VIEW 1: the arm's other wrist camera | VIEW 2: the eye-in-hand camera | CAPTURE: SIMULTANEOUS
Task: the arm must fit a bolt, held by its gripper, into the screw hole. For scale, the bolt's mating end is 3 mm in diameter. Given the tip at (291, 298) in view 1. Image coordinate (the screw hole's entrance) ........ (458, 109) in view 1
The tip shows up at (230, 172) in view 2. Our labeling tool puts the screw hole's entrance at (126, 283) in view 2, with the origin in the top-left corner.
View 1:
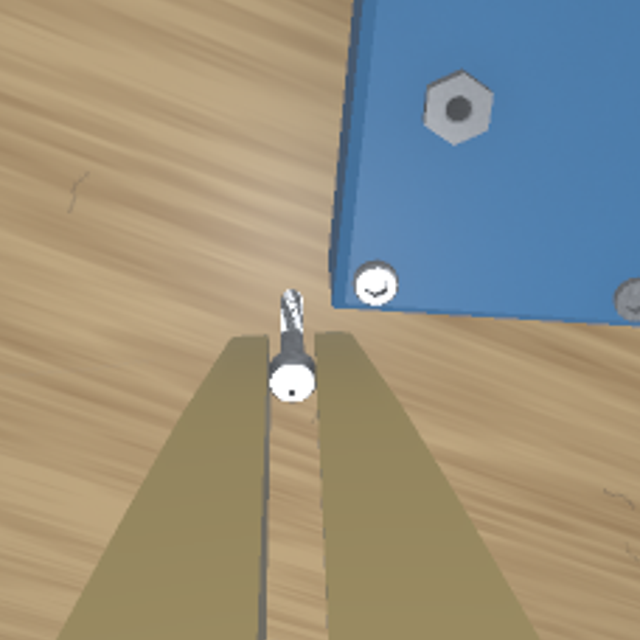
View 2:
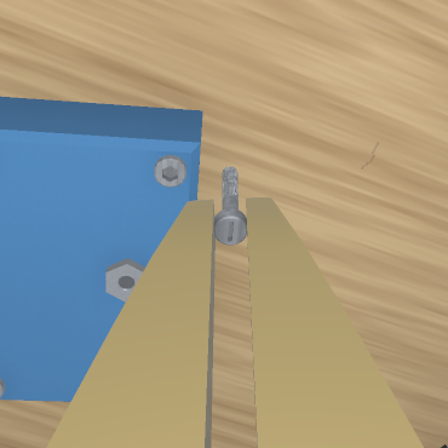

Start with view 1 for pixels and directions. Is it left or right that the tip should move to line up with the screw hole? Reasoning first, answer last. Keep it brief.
Tip at (291, 298), screw hole at (458, 109)
Gap along the axis ≈ 1.5 mm
Pushed straight in, it lands at (291, 293)
Its miss has a component of 198.1 px left
Scale that way ≈ 7.54 px/mm
Offset = 198.1 / 7.54 = 26.3 mm
Answer: right
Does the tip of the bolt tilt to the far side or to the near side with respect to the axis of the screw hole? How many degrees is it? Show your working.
Tip at (291, 298)
20 mm back along its center line: (292, 374)
If it were straight, that would be at (292, 374)
The difference has a component of 0.0 px to the near side
At about 7.27 px/mm, that's 0.0 / 7.27 = 0.0 mm
Its rear end leans asin(0.0 / 20) = 0° that way
Answer: 0°
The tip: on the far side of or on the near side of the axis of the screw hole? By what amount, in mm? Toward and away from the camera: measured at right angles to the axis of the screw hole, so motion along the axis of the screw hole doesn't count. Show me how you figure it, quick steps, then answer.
View 1: tip at (291, 298), screw hole at (458, 109)
View 2: tip at (230, 172), screw hole at (126, 283)
Let g be the gap along the axis, d the offset away from view 1's camera, and s the offset to the right in view 1
s ≈ -26.3 mm
In view 1 it looks 13.0 mm out along the axis: 0.33 g + 0.91 d + 0.26 s = 13.0
In view 2 it looks -23.9 mm out along the axis: 0.58 g - 0.74 d + 0.33 s = -23.9
Solving: g = 1.1 mm, d = 21.4 mm
Answer: far side, 21.4 mm
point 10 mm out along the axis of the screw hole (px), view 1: (470, 134)
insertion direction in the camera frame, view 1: [-0.07, -0.42, 0.90]
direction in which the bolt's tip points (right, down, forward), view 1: [-0.07, -0.42, 0.90]
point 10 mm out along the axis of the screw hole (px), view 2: (120, 313)
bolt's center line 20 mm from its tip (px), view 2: (230, 225)
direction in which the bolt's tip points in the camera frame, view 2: [-0.07, -0.42, 0.90]
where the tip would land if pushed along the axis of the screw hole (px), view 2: (229, 169)
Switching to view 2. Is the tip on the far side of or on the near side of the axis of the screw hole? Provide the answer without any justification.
near side
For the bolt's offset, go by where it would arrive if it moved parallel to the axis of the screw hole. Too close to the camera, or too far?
Too close.
